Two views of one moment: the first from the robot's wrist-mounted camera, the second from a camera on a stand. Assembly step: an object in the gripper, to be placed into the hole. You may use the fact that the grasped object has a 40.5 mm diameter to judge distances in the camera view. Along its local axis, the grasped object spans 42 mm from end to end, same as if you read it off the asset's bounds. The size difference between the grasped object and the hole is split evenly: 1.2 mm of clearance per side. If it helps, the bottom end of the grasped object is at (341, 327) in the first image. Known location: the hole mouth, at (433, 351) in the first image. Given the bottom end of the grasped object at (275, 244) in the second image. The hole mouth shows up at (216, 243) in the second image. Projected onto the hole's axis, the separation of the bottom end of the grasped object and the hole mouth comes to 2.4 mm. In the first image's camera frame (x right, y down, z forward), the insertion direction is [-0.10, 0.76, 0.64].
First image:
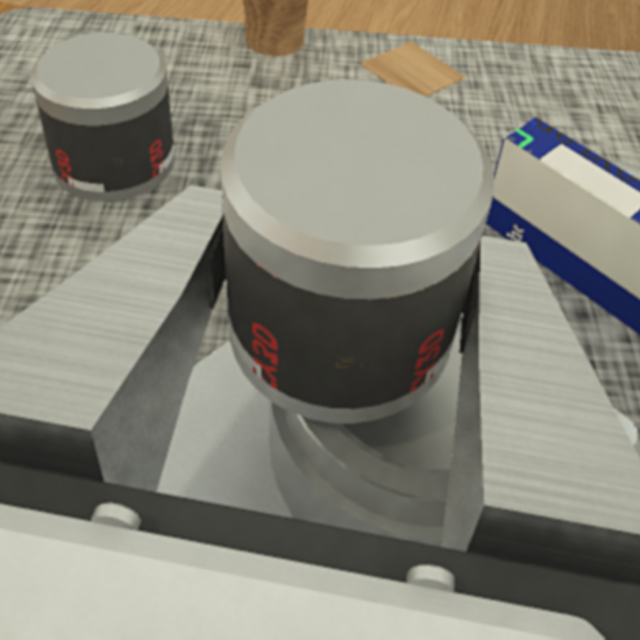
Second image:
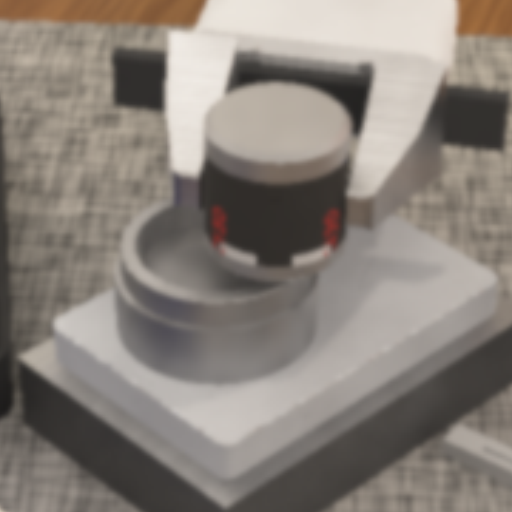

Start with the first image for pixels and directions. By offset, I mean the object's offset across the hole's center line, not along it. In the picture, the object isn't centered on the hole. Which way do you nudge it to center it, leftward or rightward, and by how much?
Rightward, 17.3 mm

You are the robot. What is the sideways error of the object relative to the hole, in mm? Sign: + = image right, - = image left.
-17.3 mm
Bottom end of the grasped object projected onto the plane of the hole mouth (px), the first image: (340, 334)
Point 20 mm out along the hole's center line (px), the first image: (450, 280)

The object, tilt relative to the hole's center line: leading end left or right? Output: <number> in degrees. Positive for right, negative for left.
0
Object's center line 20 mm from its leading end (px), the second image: (276, 185)
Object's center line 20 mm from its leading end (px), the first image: (349, 254)

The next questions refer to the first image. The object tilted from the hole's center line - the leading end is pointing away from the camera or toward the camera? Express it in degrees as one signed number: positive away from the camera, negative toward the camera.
1
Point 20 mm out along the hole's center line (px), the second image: (215, 185)
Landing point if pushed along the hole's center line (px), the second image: (275, 250)
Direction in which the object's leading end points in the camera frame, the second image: [-0.04, 0.79, 0.61]

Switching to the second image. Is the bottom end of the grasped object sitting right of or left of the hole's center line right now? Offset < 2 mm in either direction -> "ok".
Right

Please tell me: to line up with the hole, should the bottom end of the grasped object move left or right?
Left

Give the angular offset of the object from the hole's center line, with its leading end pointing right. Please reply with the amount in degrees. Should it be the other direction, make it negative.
0
